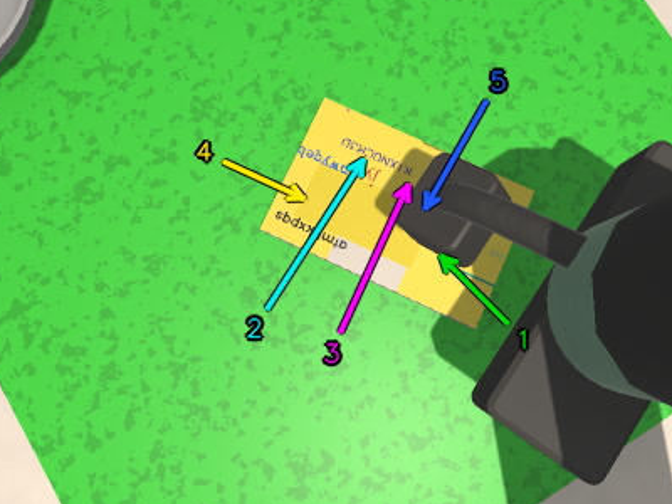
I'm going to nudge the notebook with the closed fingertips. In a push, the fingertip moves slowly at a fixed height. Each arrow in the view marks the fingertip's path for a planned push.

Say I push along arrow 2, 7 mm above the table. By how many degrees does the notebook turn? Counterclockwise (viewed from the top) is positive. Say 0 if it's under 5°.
-39
